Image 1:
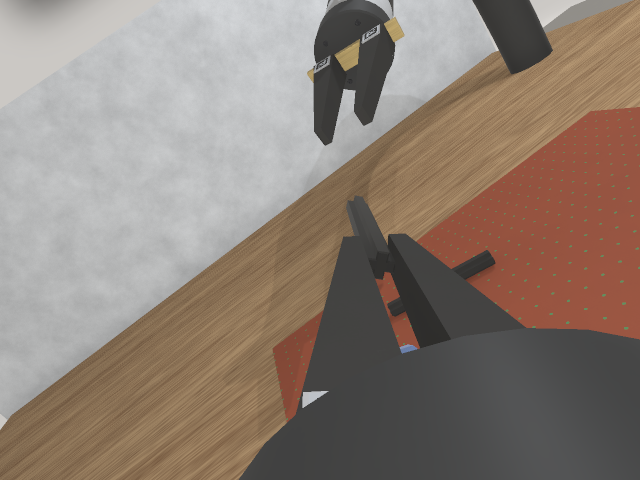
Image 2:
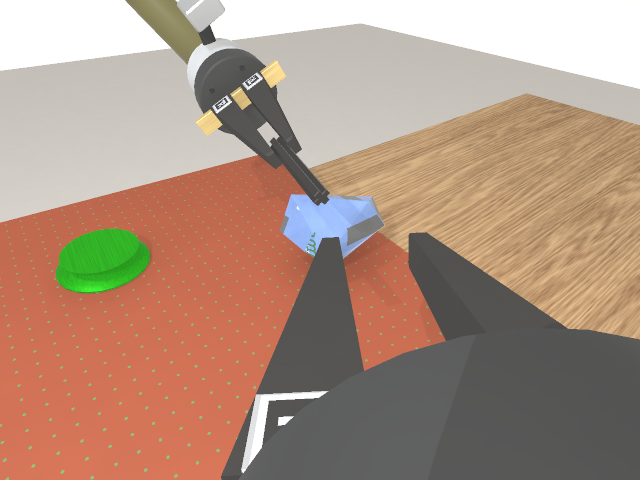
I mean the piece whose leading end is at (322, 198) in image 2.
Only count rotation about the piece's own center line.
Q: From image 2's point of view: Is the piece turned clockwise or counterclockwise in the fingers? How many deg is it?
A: Counterclockwise, 13.7 deg
